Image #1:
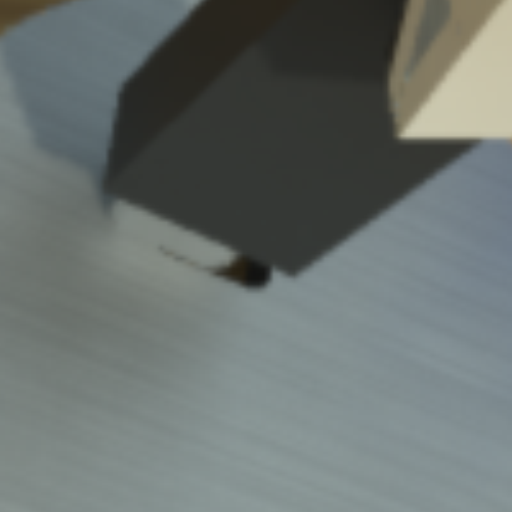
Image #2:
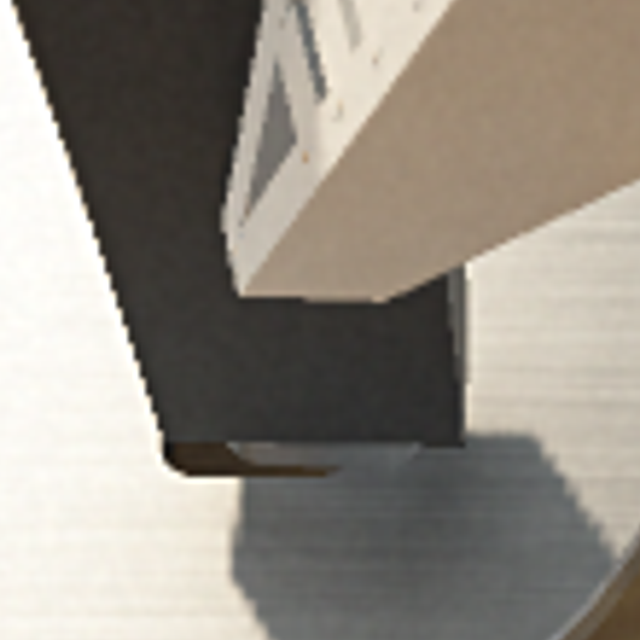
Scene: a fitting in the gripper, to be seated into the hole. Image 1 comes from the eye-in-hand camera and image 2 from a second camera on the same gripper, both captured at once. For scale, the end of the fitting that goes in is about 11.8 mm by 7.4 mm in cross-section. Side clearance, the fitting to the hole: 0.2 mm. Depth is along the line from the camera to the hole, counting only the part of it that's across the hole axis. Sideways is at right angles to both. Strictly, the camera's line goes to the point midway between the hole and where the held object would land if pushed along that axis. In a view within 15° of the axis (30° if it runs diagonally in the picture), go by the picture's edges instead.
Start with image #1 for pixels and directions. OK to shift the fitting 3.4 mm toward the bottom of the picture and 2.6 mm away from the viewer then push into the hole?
Yes. It's already straight, so go ahead.
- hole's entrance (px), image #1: (212,232)
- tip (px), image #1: (170,215)
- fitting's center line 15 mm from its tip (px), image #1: (277,120)
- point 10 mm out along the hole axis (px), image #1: (284,173)
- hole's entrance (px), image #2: (258,421)
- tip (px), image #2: (326,417)
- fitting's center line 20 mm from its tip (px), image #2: (287,228)
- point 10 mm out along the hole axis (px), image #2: (236,333)
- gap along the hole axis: 0.1 mm
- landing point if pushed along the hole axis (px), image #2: (327,418)
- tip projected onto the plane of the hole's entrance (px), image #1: (169,216)
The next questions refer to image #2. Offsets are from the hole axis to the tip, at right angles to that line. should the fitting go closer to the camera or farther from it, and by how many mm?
farther from the camera, 0.8 mm
